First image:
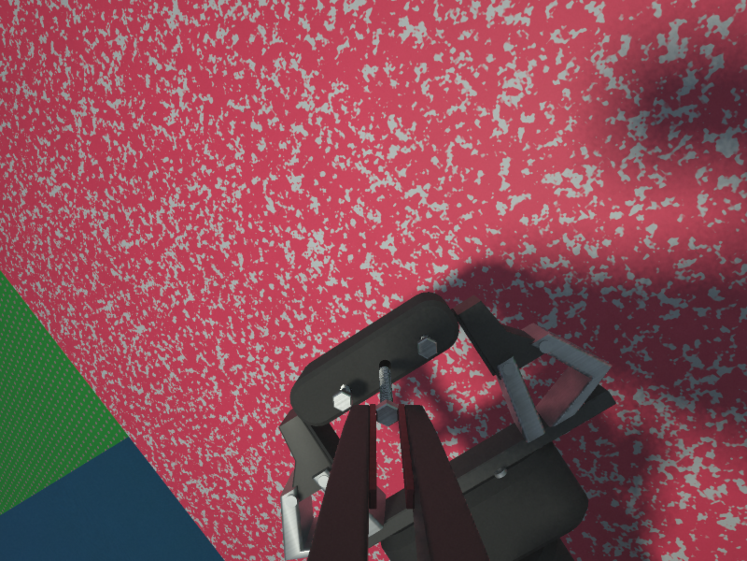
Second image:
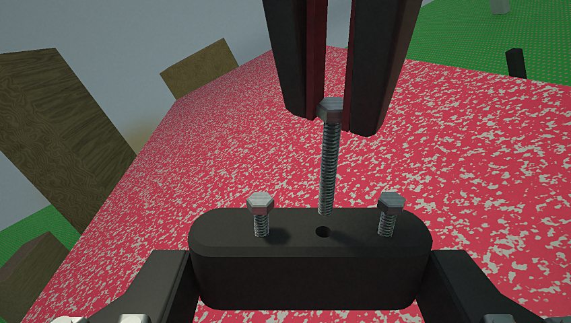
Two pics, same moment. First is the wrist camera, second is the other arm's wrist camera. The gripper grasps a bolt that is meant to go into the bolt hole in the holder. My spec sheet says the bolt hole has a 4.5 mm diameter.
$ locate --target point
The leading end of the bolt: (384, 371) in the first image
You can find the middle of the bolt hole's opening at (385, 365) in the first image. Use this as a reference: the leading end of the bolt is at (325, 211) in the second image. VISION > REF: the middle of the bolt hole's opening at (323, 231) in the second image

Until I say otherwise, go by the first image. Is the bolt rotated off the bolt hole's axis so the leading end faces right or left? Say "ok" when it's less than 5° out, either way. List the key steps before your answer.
Leading end at (384, 371)
30 mm back along its center line: (387, 412)
If it were straight, that would be at (382, 402)
The difference has a component of 5.6 px right
At about 3.55 px/mm, that's 5.6 / 3.55 = 1.6 mm
Its rear end leans asin(1.6 / 30) = 3° that way, so its leading end points left
Answer: ok
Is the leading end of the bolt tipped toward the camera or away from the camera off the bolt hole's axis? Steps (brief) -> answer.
If it were straight, the bolt would be seen about 17° from end-on
It's seen about 22° from end-on
Its rear end leans 22 - 17 = 5° away from the camera, so its leading end points toward the camera
Answer: Toward
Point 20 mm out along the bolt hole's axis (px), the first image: (383, 383)
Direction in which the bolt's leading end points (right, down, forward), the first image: [0.00, -0.20, 0.98]
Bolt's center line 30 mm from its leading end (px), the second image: (333, 111)
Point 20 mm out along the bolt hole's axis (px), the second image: (328, 171)
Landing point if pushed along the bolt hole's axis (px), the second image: (323, 231)
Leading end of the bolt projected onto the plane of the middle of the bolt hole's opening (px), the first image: (385, 365)
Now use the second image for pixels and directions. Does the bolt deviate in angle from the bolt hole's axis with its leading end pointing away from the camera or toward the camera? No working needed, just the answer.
Away
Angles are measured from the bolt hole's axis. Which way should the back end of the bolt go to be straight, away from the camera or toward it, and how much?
Away from the camera, 6 degrees.
